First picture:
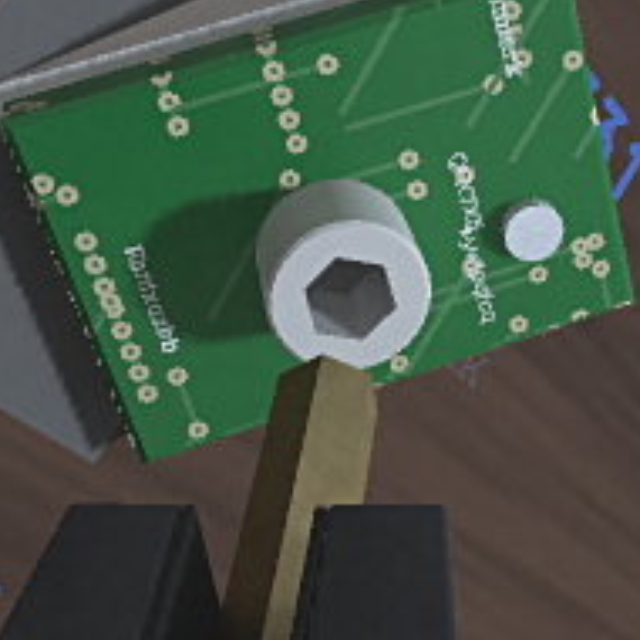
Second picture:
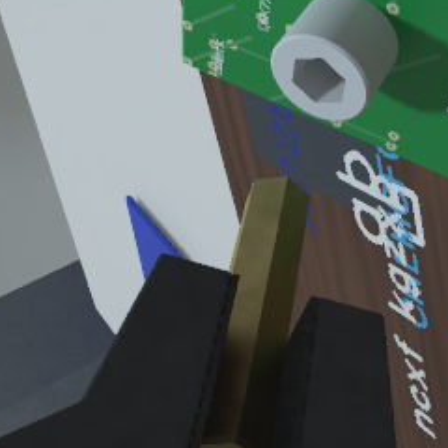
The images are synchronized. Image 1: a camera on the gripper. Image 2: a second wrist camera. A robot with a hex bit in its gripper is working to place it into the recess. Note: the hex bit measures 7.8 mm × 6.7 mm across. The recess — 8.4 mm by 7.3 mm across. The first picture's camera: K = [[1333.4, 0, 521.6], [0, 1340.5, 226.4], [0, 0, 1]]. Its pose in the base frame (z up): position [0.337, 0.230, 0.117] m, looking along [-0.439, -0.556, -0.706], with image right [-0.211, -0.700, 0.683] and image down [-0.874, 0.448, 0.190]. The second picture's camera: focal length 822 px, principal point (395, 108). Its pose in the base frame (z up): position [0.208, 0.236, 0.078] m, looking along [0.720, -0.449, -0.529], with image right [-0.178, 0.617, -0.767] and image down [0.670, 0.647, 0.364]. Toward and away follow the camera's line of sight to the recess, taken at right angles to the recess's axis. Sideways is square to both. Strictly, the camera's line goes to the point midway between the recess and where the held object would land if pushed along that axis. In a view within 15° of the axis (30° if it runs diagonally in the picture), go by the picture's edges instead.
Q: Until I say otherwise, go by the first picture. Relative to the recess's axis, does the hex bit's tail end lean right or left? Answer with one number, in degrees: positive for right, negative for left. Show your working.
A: Tip at (329, 389)
20 mm back along its center line: (283, 617)
If it were straight, that would be at (371, 553)
The difference has a component of 105.0 px left
At about 16.85 px/mm, that's 105.0 / 16.85 = 6.2 mm
Its tail end leans asin(6.2 / 20) = 18° that way, so its tip points right
Final answer: -18
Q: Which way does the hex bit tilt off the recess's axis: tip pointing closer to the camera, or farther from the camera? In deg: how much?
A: 11 degrees closer
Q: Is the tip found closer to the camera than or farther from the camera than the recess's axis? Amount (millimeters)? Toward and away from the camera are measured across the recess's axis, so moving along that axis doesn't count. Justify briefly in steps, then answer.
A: The first picture: tip at (329, 389), recess at (350, 299)
The second picture: tip at (278, 196), recess at (318, 81)
Let g be the gap along the axis, d the offset away from the first picture's camera, and s the offset to the right in the first picture
s ≈ -3.5 mm
In the first picture it looks 5.7 mm out along the axis: 0.45 g + 0.89 d + 0.03 s = 5.7
In the second picture it looks 13.8 mm out along the axis: 0.75 g - 0.64 d + 0.19 s = 13.8
Solving: g = 17.4 mm, d = -2.3 mm
Final answer: 2.3 mm closer
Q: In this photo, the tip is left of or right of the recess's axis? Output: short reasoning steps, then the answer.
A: Tip at (329, 389), recess at (350, 299)
Gap along the axis ≈ 17.4 mm
Pushed straight in, it lands at (303, 287)
Its miss has a component of 41.2 px left
Scale that way ≈ 11.84 px/mm
Offset = 41.2 / 11.84 = 3.5 mm
Final answer: left
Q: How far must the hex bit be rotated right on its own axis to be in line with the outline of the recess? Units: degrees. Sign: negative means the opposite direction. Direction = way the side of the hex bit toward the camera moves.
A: -10
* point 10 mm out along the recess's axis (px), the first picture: (367, 354)
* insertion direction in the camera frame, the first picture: [-0.25, -0.38, 0.89]
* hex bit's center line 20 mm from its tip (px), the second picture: (249, 336)
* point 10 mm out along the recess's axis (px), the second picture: (283, 131)
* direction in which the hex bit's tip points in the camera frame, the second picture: [0.03, -0.60, 0.80]
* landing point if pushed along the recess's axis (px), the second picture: (339, 103)
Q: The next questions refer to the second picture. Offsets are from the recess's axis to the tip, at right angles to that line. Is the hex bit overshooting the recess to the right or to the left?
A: right
